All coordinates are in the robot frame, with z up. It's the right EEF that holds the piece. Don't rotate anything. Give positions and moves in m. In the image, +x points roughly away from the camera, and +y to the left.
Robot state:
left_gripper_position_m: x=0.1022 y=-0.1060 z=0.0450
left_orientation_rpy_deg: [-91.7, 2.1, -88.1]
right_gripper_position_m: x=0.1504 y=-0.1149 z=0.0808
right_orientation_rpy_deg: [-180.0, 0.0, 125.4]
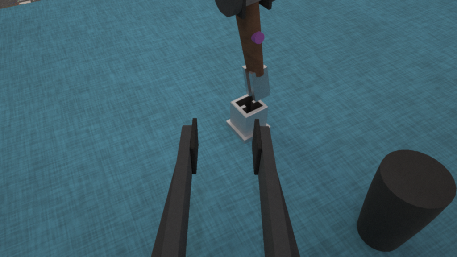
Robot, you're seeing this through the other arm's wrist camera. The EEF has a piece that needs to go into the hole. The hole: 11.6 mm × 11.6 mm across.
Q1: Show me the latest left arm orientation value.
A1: [-91.7, 2.1, -88.1]
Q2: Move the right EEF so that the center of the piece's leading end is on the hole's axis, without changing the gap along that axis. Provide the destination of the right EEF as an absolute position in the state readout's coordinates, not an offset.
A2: x=0.1494 y=-0.1095 z=0.0808
